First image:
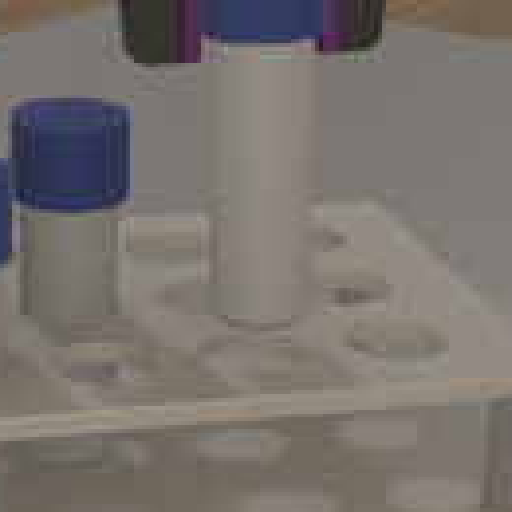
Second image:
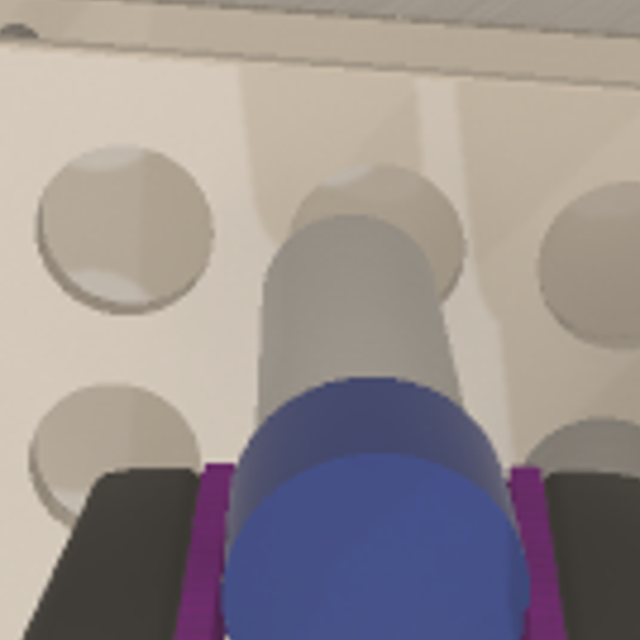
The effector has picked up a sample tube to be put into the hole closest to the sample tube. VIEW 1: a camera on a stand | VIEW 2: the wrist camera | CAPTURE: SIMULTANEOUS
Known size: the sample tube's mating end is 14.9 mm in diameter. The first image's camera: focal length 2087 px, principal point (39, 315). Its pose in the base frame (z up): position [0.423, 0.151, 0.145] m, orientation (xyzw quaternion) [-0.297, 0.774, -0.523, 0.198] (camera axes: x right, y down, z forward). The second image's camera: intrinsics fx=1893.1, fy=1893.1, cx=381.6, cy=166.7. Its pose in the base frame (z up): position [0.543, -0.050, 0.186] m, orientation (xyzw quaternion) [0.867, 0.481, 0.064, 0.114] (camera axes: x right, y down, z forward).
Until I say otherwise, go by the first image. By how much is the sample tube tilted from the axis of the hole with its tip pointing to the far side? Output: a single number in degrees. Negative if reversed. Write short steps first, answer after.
If it were straight, the sample tube would be seen about 68° from end-on
It's seen about 67° from end-on
Its back end leans 68 - 67 = 1° to the near side, so its tip points to the far side
Answer: 1
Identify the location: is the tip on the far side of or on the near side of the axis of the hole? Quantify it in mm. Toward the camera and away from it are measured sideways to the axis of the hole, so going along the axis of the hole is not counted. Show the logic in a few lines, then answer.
The first image: tip at (260, 310), hole at (250, 351)
The second image: tip at (349, 294), hole at (376, 249)
Let g be the gap along the axis, d the offset away from the first image's camera, and s the offset to the right in the first image
s ≈ 1.2 mm
In the first image it looks 5.9 mm out along the axis: 0.92 g + 0.39 d = 5.9
In the second image it looks 3.8 mm out along the axis: 0.3 g + 0.88 d - 0.36 s = 3.8
Solving: g = 5.1 mm, d = 3.1 mm
Answer: far side, 3.1 mm
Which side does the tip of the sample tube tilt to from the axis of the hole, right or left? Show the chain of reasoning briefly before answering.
Tip at (260, 310)
30 mm back along its center line: (261, 112)
If it were straight, that would be at (269, 111)
The difference has a component of 8.8 px left
At about 7.21 px/mm, that's 8.8 / 7.21 = 1.2 mm
Its back end leans asin(1.2 / 30) = 2° that way, so its tip points right
Answer: right
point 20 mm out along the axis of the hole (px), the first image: (256, 220)
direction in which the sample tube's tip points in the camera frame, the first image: [0.04, 0.92, 0.39]
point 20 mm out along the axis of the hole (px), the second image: (375, 327)
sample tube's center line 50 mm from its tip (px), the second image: (373, 563)
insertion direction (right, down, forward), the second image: [0.00, -0.26, 0.97]
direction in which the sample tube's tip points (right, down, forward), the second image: [-0.05, -0.26, 0.97]
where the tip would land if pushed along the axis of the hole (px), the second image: (350, 275)
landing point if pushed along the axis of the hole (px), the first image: (258, 343)
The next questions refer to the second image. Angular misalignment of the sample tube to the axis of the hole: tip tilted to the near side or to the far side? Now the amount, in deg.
0°
